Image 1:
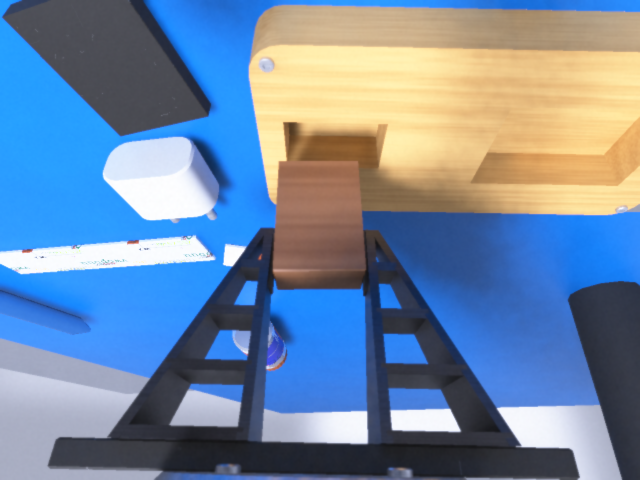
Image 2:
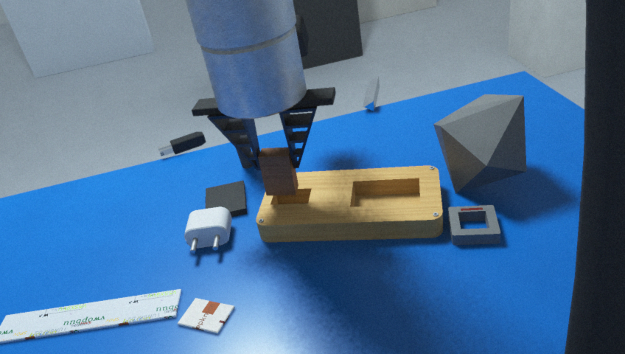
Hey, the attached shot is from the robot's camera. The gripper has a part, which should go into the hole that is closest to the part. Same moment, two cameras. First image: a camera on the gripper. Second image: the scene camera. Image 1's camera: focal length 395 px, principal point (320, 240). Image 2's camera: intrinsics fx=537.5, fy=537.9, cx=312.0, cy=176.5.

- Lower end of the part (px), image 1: (318, 173)
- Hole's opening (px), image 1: (334, 146)
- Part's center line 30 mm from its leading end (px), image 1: (318, 251)
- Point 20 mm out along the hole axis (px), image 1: (334, 193)
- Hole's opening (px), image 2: (291, 196)
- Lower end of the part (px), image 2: (282, 190)
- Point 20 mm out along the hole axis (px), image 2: (287, 177)
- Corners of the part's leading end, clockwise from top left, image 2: (270, 186), (298, 186), (295, 195), (267, 195)
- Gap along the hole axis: 9 mm
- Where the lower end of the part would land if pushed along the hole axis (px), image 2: (284, 199)
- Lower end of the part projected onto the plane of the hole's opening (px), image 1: (318, 154)
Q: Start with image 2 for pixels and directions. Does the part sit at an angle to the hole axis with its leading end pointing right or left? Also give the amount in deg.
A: Left, 1°
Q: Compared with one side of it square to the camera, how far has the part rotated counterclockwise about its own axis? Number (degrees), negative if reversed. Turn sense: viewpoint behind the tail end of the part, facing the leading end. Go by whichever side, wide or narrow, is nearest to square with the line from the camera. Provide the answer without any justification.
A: -17
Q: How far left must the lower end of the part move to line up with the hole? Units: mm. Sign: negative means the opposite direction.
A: -6
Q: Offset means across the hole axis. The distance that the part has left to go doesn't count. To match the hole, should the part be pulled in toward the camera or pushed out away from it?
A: Pushed out
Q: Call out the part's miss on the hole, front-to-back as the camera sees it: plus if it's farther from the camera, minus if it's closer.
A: -2 mm
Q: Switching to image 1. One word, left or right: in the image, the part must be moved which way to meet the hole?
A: right
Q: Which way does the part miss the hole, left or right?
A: left
